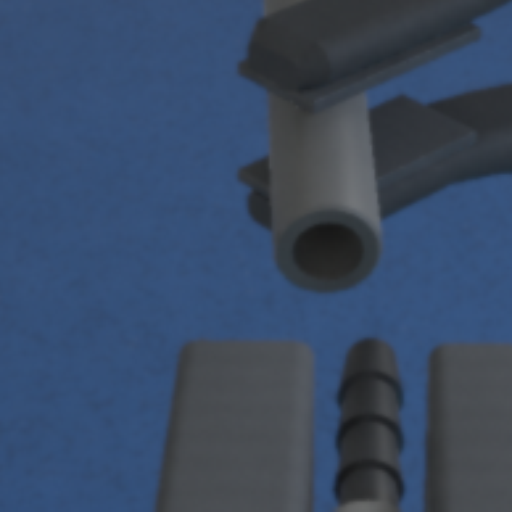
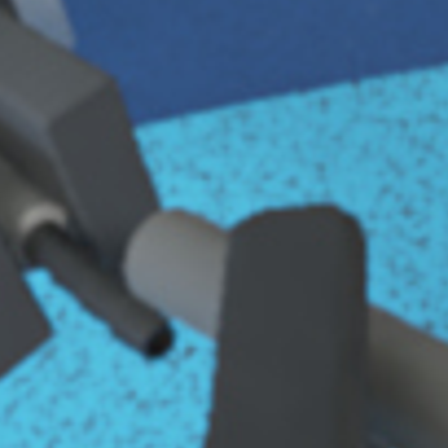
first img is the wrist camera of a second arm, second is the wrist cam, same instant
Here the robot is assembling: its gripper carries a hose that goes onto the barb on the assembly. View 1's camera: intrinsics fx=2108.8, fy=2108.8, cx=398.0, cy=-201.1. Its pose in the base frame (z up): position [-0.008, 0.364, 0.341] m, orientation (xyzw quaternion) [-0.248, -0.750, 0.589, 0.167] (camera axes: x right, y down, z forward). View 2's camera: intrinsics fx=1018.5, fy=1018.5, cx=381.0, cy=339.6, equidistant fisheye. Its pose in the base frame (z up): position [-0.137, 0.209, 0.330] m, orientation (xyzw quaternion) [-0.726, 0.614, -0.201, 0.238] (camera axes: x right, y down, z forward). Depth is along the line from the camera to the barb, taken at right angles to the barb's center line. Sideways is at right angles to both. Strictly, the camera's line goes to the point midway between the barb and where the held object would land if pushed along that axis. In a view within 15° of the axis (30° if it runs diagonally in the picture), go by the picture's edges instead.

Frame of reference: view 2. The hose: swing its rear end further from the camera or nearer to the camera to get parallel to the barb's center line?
further
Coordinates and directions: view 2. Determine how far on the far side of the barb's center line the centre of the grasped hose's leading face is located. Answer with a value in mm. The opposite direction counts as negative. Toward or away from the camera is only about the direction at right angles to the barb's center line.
-7.8
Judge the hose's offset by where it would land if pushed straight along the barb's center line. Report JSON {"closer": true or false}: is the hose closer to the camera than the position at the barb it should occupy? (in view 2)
{"closer": true}
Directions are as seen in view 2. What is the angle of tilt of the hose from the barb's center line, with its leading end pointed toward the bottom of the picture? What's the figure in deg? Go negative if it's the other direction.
+5.5
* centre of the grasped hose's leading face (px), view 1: (327, 251)
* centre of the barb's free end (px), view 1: (370, 359)
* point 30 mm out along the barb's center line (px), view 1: (373, 163)
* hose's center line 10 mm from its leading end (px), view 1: (322, 175)
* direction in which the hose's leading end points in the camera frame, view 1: [0.08, 0.43, -0.90]
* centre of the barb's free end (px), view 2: (160, 343)
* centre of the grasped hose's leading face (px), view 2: (164, 253)
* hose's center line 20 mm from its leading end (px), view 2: (336, 349)
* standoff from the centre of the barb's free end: 0.6 mm
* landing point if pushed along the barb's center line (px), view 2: (160, 250)
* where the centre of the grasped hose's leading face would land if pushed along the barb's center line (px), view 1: (327, 255)
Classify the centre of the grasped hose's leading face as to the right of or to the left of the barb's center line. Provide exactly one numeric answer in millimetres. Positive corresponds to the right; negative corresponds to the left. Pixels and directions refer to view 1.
-3.6
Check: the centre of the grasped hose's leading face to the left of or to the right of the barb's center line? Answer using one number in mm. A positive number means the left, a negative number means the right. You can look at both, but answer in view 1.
+3.6
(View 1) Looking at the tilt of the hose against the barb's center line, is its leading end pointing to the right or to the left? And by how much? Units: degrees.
4.3° right
